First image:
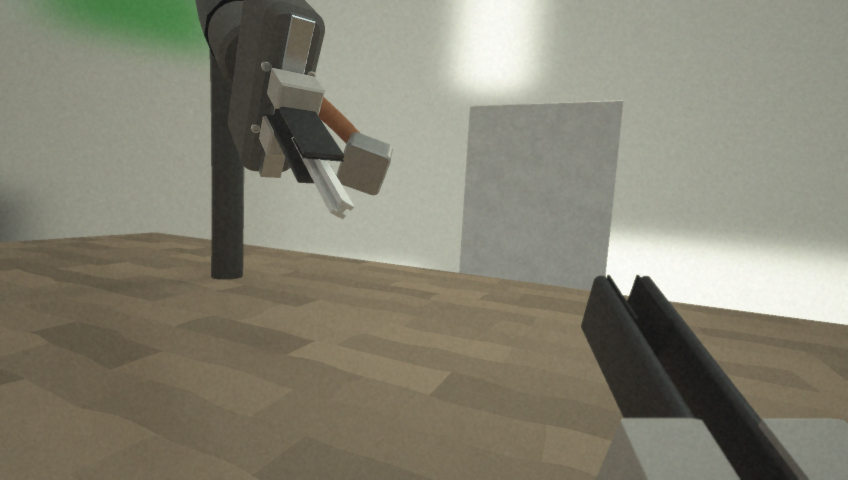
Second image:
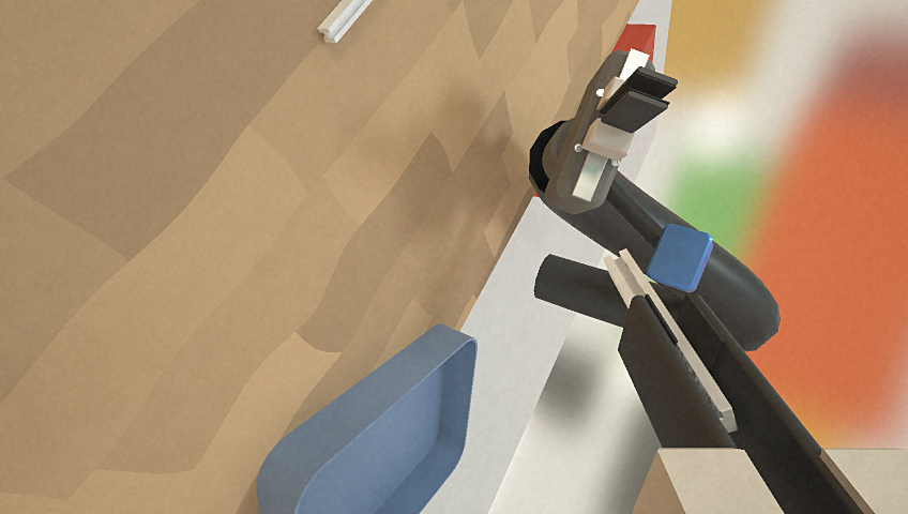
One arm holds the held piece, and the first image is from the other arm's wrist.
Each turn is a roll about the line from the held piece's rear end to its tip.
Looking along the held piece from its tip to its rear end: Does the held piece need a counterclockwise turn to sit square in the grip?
Yes
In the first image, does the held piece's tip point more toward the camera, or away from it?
Toward
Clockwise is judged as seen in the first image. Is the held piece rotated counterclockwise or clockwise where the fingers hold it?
Clockwise
